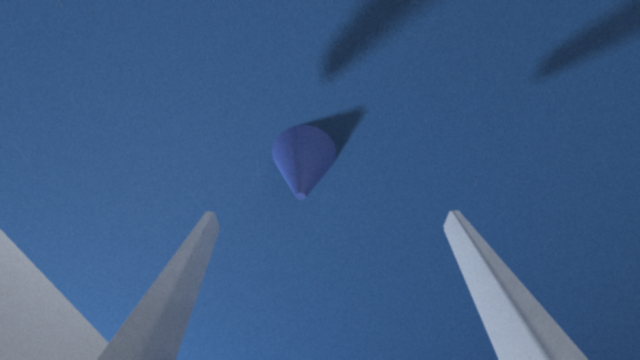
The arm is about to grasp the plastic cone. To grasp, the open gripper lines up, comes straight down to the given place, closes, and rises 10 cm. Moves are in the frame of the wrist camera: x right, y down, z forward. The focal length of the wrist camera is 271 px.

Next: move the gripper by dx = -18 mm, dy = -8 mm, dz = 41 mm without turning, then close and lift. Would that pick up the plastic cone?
No.

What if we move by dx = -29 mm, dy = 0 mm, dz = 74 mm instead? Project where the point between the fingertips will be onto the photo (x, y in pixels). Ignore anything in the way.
(288, 205)

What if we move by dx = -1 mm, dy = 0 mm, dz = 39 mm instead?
(327, 210)

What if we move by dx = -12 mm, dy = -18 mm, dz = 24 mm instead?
(309, 182)

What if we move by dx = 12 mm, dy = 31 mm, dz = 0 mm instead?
(356, 284)
